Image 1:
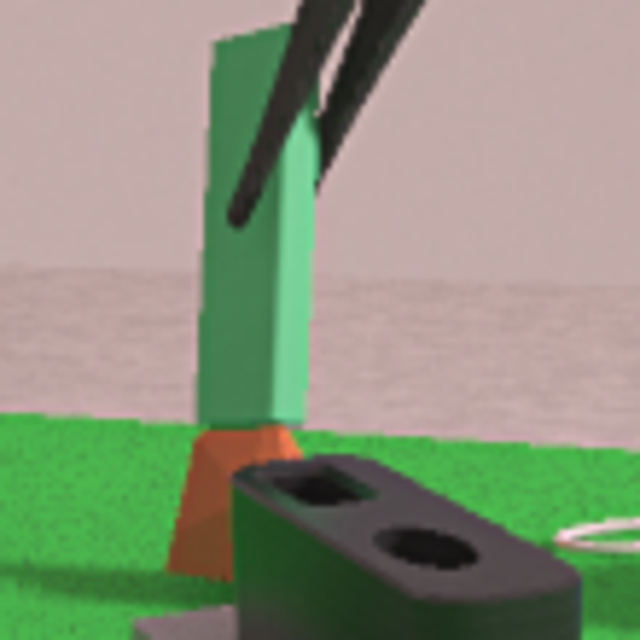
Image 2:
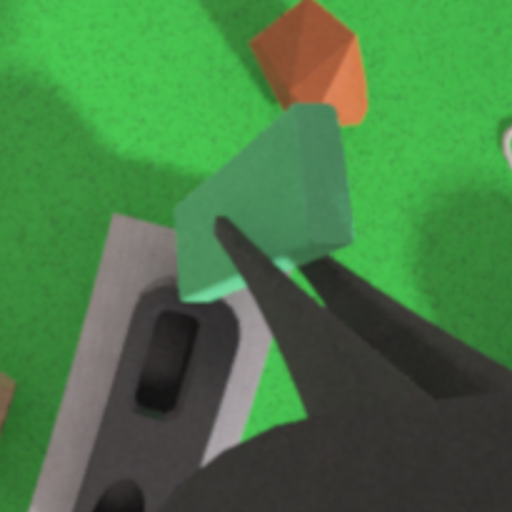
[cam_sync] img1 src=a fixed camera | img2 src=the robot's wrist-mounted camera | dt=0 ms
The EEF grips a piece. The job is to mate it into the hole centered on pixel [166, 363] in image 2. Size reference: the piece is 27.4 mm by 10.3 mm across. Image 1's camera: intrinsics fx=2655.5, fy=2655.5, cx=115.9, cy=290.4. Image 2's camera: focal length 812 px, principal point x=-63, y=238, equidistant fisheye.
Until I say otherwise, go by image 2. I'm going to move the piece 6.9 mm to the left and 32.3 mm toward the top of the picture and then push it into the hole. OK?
No. That move goes the wrong way. Tilt the piece's back end 15 degrees to the left and 12 degrees toward the bottom of the picture, pivoting on its tip. Roll it 17 degrees clockwise, as seen from its back end. Move the piece 6.9 mm to the left and 32.3 mm toward the bottom of the picture. Then push it straight in.
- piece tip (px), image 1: x=248, y=426
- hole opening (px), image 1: x=316, y=483
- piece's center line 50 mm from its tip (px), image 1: x=259, y=194
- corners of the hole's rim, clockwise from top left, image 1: x=258, y=470, x=317, y=463, x=376, y=496, x=314, y=505
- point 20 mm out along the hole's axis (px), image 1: x=312, y=386
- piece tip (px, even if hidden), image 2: x=193, y=252
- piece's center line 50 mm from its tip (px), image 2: x=258, y=213
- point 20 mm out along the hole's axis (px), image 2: x=167, y=376
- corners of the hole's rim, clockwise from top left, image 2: x=159, y=307, x=202, y=319, x=173, y=417, x=131, y=405
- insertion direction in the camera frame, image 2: [0.27, -0.02, 0.96]
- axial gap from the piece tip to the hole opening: 4.9 mm
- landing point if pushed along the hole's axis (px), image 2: x=192, y=252
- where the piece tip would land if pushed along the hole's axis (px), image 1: x=249, y=449

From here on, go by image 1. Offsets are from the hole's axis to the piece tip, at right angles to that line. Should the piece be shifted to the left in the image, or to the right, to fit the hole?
It should be shifted to the right.

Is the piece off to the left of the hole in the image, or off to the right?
It's off to the left.
